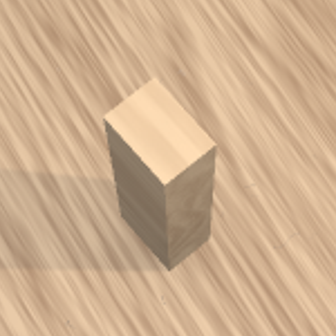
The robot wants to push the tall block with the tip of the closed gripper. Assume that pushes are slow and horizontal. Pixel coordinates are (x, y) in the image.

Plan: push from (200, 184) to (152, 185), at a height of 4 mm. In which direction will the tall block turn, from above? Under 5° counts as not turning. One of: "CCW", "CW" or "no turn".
CCW

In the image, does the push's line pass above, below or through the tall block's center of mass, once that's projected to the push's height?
Above it

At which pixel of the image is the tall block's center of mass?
(162, 185)
